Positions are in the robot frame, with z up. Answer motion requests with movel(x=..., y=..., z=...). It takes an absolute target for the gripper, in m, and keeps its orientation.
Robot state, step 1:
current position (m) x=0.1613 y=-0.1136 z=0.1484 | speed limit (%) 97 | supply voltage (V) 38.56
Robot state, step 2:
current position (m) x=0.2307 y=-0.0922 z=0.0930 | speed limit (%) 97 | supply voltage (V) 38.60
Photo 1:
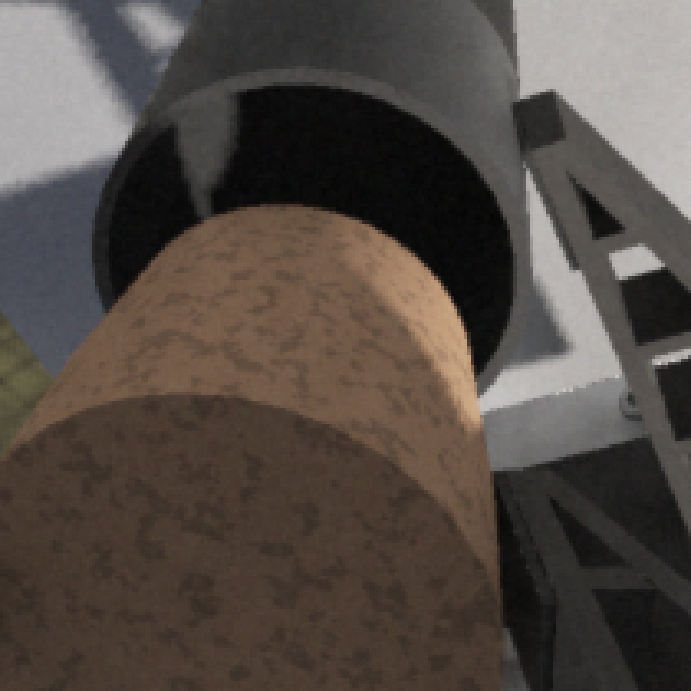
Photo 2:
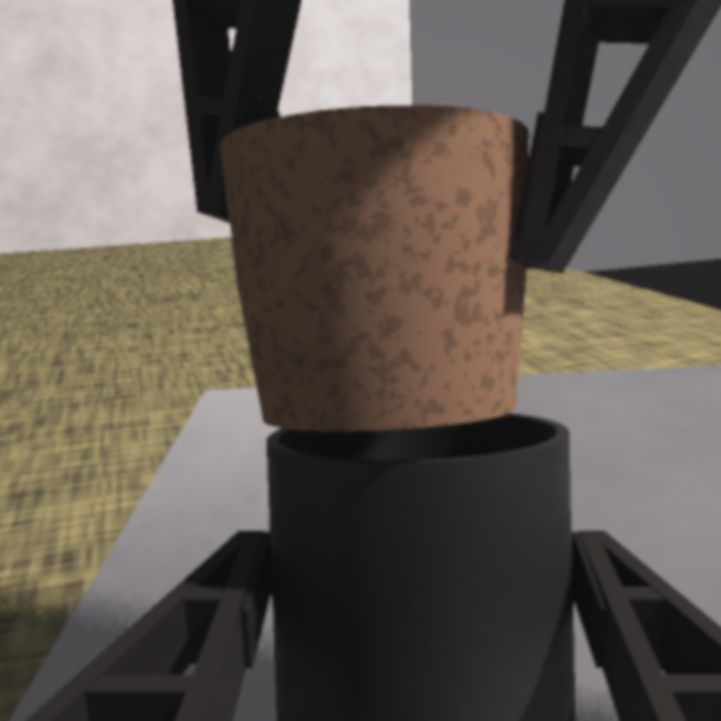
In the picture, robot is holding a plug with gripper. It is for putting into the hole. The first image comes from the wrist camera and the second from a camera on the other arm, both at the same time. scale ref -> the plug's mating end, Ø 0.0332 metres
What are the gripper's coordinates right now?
x=0.2307 y=-0.0922 z=0.0930

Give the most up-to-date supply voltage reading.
38.60 V

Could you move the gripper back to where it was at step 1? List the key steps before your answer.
Now at x=0.2307 y=-0.0922 z=0.0930
Move by x=-0.0694 y=-0.0214 z=0.0554
x: 0.2307 - 0.0694 = 0.1613
y: -0.0922 - 0.0214 = -0.1136
z: 0.0930 + 0.0554 = 0.1484
Final answer: movel(x=0.1613, y=-0.1136, z=0.1484)
